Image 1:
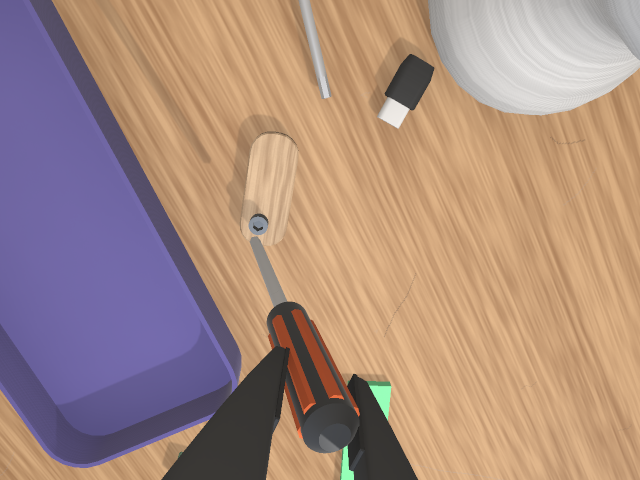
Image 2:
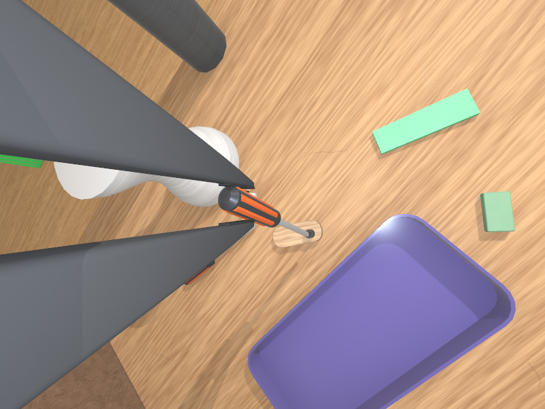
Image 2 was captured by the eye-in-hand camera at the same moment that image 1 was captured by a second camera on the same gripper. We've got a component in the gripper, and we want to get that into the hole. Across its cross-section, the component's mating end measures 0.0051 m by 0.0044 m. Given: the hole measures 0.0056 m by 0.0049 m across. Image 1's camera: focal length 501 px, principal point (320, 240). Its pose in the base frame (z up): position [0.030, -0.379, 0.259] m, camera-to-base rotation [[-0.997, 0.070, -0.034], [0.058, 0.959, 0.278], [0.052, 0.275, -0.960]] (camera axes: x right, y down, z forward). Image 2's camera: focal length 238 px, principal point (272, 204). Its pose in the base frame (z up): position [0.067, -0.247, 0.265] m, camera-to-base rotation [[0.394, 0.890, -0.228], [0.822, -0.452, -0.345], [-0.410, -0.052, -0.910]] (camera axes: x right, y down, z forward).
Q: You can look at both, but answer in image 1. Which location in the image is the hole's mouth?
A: (258, 226)
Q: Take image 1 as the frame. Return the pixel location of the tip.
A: (254, 240)
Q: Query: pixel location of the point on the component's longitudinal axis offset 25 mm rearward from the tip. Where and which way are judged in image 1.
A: (262, 259)
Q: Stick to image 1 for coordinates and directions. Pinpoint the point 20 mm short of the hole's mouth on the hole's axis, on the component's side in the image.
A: (255, 236)
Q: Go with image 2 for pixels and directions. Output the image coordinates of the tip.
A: (307, 234)
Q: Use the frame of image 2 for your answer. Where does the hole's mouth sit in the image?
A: (308, 234)
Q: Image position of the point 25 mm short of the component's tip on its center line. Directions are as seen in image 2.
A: (298, 230)
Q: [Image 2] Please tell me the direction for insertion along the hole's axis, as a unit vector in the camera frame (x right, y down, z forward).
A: [0.41, 0.05, 0.91]
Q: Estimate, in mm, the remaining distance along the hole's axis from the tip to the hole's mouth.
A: 16.9 mm
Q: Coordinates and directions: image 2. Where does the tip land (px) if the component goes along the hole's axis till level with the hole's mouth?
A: (311, 233)
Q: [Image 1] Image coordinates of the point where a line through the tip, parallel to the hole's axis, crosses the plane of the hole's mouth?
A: (257, 231)
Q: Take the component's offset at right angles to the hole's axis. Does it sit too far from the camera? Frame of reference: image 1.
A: Yes.
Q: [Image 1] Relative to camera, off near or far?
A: Far
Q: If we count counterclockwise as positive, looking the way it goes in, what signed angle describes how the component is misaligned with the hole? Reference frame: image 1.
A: -14°
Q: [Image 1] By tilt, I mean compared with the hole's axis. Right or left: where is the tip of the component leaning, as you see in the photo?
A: left
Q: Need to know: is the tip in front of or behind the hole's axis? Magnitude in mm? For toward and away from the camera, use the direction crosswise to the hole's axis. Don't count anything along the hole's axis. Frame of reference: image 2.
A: 2.9 mm in front
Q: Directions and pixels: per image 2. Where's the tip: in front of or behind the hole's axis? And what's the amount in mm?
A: 2.9 mm in front
